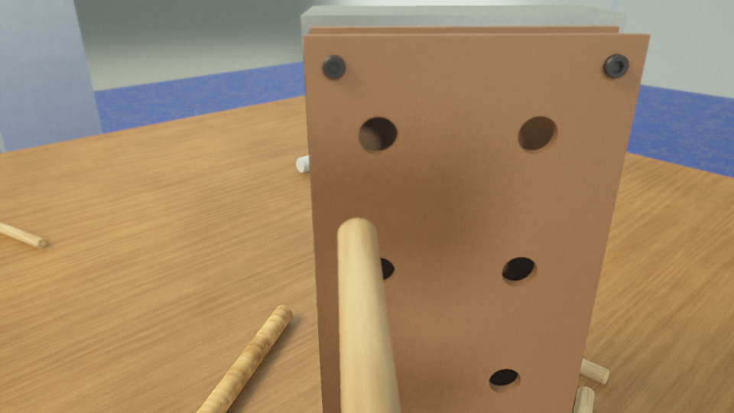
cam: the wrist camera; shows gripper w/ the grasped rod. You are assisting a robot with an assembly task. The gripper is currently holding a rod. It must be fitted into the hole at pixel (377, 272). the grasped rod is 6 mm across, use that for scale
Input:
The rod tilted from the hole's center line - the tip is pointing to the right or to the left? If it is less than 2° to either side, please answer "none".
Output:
left
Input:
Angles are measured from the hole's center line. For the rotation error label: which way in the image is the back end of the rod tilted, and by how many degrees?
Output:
Right, 3.6°
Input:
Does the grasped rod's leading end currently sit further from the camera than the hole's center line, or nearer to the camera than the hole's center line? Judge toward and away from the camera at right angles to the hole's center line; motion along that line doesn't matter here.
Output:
nearer
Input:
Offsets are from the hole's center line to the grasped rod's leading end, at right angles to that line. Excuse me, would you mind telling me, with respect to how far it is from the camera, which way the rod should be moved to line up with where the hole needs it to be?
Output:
Farther from the camera
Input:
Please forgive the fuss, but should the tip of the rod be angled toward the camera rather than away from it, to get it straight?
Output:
No
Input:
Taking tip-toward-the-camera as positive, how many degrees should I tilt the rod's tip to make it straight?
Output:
-5.5 degrees
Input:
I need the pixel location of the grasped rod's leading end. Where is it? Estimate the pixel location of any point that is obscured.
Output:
x=357, y=232
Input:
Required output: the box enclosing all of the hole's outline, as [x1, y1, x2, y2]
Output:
[360, 257, 395, 287]
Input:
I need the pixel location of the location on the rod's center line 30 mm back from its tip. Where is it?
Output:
x=368, y=384
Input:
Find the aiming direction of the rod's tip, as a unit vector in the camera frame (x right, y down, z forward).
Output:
[-0.06, -0.50, 0.86]
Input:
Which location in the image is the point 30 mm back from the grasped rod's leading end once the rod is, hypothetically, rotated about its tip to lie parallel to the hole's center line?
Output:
x=351, y=364
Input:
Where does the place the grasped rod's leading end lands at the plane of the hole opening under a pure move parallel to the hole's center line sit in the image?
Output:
x=359, y=171
